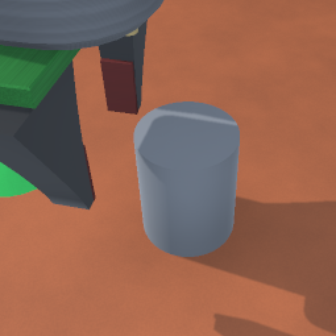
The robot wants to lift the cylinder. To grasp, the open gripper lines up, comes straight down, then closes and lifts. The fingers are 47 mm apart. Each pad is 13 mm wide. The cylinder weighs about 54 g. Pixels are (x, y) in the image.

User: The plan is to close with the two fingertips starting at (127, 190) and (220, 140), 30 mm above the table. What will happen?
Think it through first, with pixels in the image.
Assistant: Way in: clear.
The fingers overlap it by 19 mm from their tips.
Width at the pads: 39 mm
Once gripped, the pads press on it head-on.
Weight: about 54 g
Center of mass: (187, 179), 5 mm horizontally from the middle of where it's gripped
The pads can hold that.
Answer: It's held firmly, and lifts cleanly.
